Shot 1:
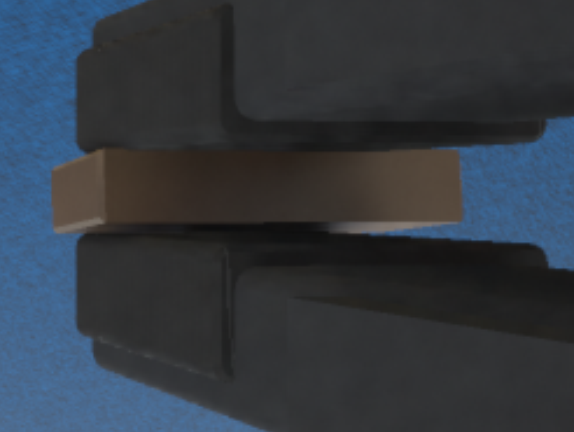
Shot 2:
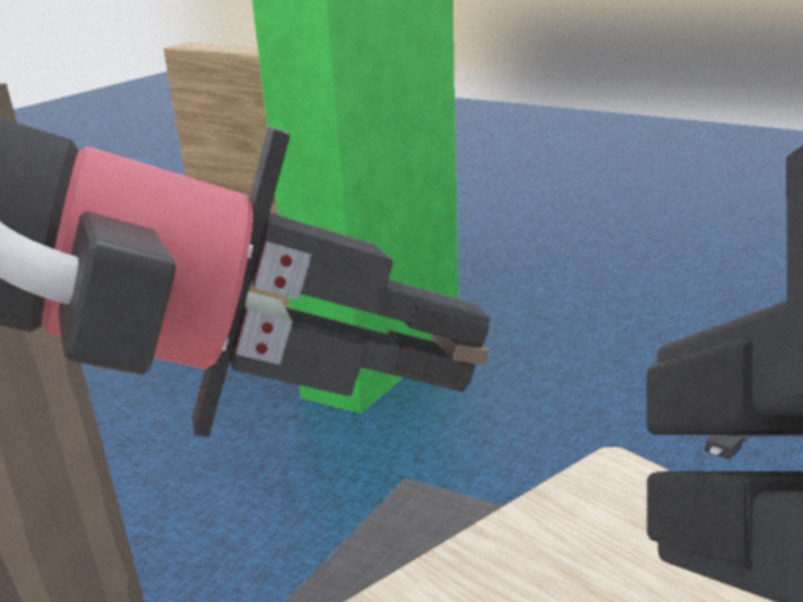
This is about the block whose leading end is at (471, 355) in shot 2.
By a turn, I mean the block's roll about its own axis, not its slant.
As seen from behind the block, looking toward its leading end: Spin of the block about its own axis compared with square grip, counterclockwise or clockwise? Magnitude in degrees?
clockwise, 5.5°
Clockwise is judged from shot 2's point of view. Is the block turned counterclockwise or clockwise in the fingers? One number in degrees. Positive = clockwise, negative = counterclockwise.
-5.5
